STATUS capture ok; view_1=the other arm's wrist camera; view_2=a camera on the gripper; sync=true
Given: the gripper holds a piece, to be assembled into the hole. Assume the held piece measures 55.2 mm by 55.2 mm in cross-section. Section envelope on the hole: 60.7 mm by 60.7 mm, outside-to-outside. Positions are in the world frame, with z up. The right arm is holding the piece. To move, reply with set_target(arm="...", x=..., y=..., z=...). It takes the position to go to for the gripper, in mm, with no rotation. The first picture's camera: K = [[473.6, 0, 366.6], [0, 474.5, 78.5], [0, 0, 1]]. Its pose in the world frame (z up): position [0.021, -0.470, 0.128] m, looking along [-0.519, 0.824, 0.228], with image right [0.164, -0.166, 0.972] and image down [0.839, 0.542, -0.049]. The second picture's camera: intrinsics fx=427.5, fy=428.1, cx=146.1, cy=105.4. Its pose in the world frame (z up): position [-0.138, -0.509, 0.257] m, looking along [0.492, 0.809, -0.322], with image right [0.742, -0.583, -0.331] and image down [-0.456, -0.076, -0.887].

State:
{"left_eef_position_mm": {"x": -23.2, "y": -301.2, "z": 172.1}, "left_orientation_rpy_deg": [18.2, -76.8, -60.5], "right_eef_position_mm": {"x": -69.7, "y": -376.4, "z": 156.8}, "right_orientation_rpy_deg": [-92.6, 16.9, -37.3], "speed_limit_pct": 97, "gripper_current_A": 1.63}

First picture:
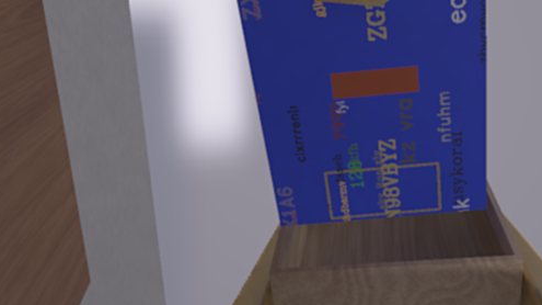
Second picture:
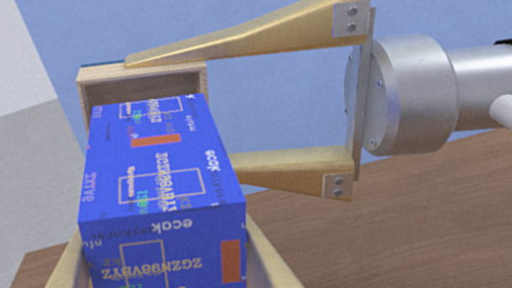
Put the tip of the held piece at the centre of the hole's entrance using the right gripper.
set_target(arm="right", x=-63.1, y=-365.7, z=160.9)
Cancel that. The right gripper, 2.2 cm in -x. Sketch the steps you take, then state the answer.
Now at {"x": -69.7, "y": -376.4, "z": 156.8}
Move by {"x": -22.0, "y": 0.0, "z": 0.0}
x: -69.7 - 22.0 = -91.7
y: -376.4 + 0.0 = -376.4
z: 156.8 + 0.0 = 156.8
So: set_target(arm="right", x=-91.7, y=-376.4, z=156.8)
